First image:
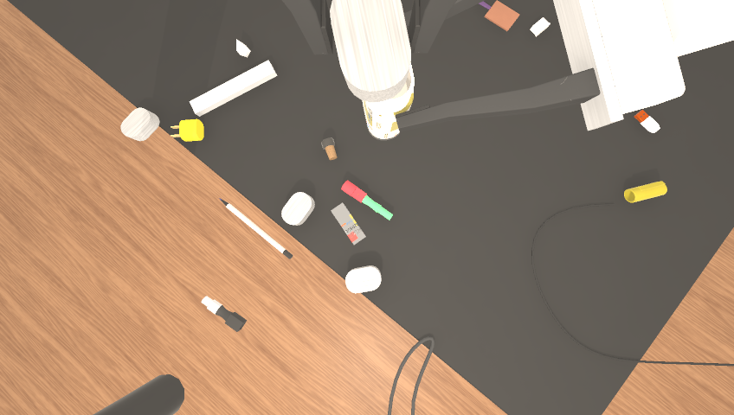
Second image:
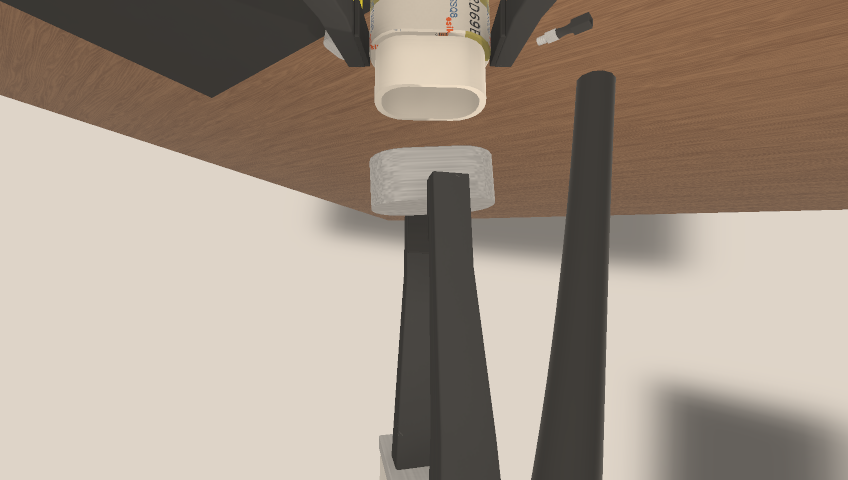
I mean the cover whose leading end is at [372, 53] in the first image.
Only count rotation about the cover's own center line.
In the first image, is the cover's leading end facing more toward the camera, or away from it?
away
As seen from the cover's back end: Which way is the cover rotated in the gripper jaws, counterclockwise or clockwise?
counterclockwise
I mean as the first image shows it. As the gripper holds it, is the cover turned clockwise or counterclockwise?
counterclockwise
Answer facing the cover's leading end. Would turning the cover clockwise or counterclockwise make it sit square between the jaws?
counterclockwise
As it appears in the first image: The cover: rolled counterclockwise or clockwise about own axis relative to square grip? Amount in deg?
11 degrees counterclockwise
